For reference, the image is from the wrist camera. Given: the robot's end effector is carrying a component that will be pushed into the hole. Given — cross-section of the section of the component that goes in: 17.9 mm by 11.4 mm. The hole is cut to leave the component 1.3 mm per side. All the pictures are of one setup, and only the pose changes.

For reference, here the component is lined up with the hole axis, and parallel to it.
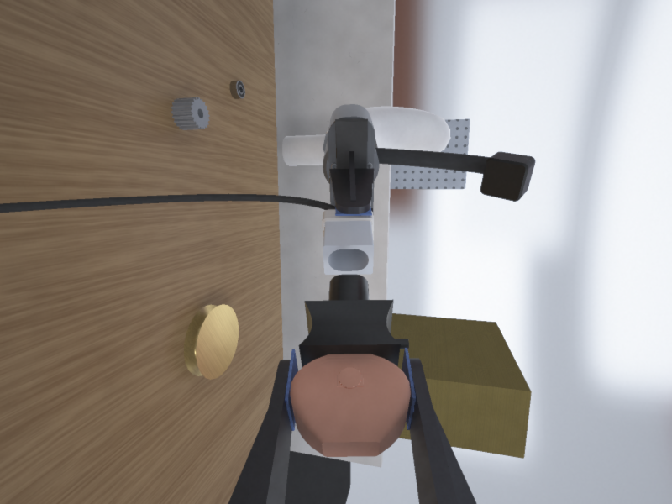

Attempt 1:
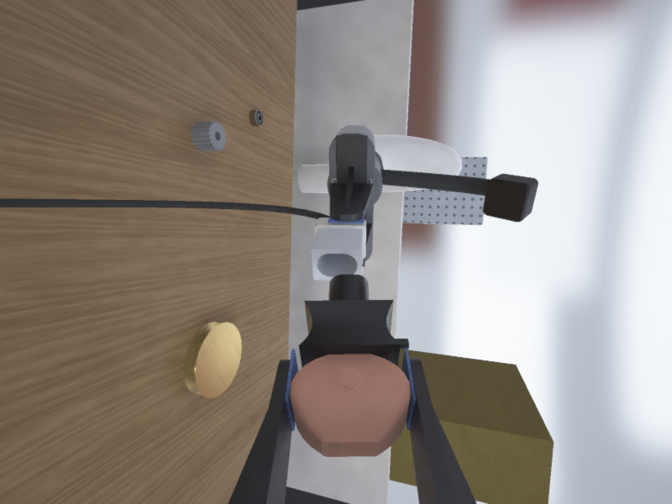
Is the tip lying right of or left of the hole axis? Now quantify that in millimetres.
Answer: Right, 6.6 mm
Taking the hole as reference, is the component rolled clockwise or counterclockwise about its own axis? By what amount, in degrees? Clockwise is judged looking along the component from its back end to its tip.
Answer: 0°
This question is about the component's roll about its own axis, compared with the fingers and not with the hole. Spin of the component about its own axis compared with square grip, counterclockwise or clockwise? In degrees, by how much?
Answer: 0°
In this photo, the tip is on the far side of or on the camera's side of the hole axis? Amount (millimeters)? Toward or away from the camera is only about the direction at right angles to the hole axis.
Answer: Camera's side, 0.7 mm

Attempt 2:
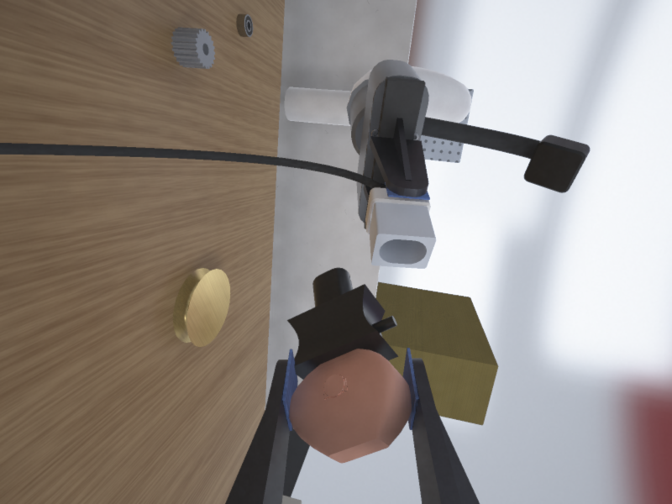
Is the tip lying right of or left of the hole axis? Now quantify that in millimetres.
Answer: Left, 32.3 mm
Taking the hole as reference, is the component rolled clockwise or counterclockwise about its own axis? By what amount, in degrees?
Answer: Counterclockwise, 33°
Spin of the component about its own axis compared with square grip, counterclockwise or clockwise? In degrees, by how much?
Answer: Counterclockwise, 27°
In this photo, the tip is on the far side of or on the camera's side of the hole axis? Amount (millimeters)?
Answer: Far side, 13.1 mm

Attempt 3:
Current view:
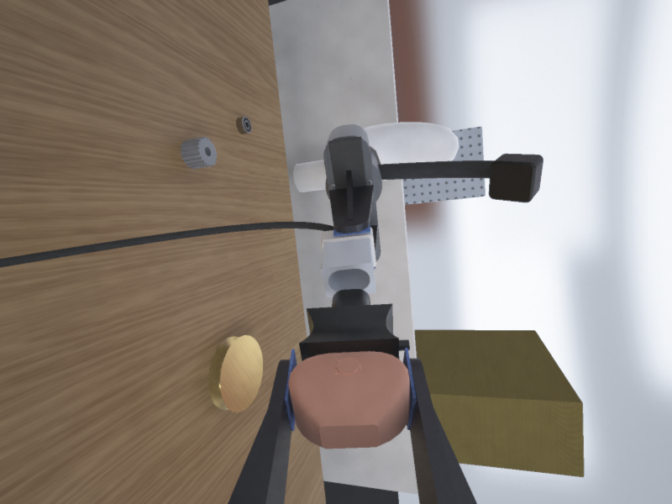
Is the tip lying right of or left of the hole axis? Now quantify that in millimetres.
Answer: Right, 0.9 mm
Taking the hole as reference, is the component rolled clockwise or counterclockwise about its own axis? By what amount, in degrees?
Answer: Clockwise, 3°
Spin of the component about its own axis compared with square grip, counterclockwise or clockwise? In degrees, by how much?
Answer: Counterclockwise, 4°
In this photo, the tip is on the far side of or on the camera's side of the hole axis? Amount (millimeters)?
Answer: Far side, 5.5 mm

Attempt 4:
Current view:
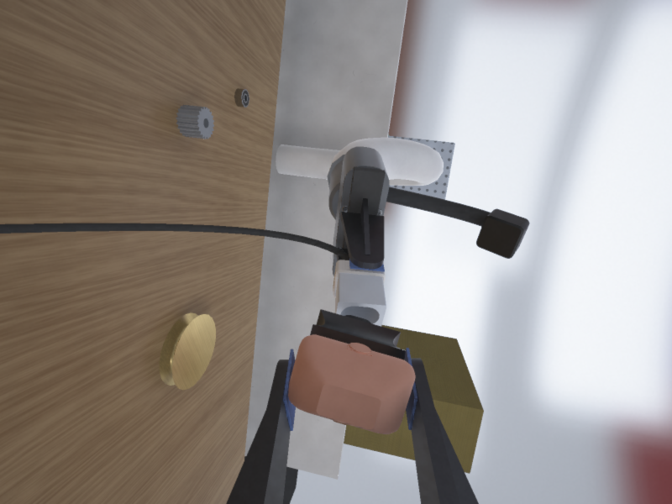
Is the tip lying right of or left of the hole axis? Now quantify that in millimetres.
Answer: Left, 2.5 mm
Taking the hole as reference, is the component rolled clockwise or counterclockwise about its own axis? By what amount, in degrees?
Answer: Clockwise, 7°
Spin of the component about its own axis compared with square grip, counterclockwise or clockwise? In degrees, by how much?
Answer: Clockwise, 16°
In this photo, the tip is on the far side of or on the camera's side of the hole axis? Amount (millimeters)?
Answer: Camera's side, 4.1 mm

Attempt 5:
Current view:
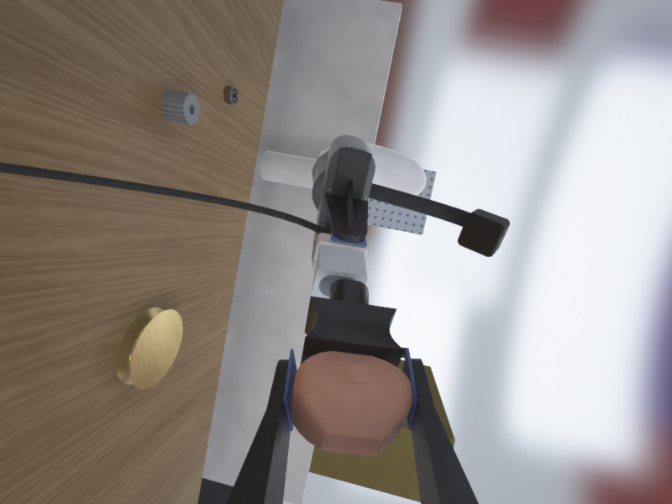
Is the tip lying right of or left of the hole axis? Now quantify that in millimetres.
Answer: Right, 4.8 mm
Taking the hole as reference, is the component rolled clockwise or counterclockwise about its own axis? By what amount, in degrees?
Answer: Counterclockwise, 1°
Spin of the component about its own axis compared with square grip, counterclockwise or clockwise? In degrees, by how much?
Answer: Clockwise, 12°
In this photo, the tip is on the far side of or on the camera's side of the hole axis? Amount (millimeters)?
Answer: Camera's side, 5.1 mm

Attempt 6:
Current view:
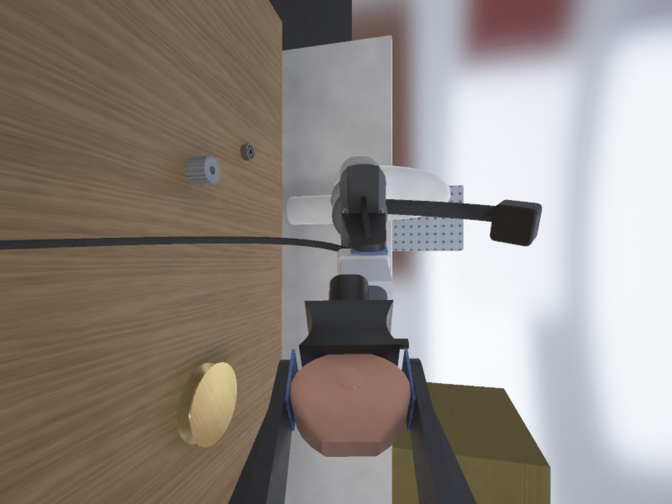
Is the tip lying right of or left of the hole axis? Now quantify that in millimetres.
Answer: Left, 7.7 mm
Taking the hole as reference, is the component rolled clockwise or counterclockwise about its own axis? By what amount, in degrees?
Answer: 0°
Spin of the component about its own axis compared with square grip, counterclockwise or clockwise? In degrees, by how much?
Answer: 0°
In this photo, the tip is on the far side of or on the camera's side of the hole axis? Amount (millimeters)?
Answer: Camera's side, 9.6 mm

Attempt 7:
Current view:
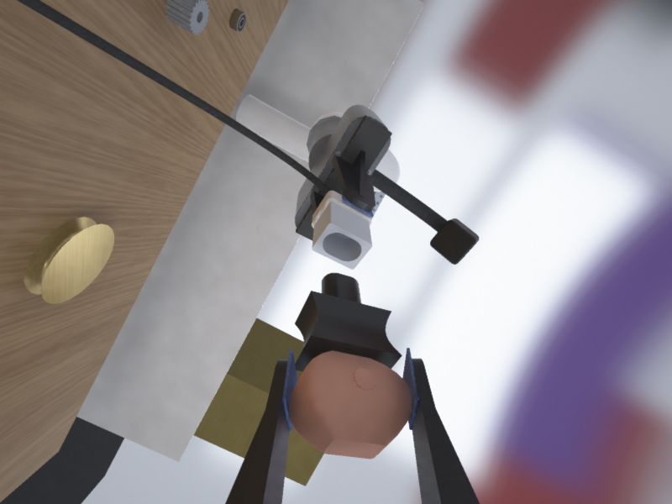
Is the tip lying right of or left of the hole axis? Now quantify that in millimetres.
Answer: Left, 1.2 mm
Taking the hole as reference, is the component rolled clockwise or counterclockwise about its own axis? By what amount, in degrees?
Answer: Counterclockwise, 9°
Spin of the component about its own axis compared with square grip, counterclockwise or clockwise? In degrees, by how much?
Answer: Clockwise, 24°
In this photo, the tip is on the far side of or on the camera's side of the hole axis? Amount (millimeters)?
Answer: Far side, 6.8 mm
